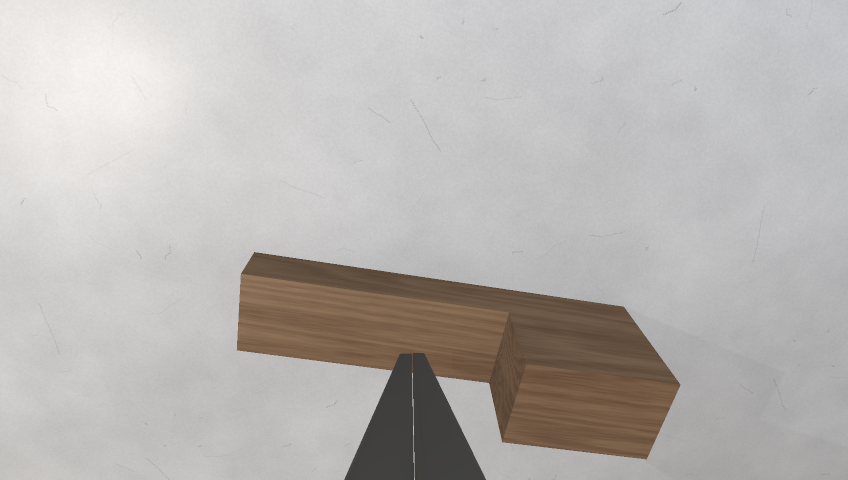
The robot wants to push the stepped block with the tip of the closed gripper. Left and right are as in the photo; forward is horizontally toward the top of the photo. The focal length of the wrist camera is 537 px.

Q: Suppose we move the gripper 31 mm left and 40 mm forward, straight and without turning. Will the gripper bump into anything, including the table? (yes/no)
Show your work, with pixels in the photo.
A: Path of the gripper's tip: [412, 360] to [311, 253]
Height above the table: 32 mm to 32 mm
Nothing is in the way.
Answer: no
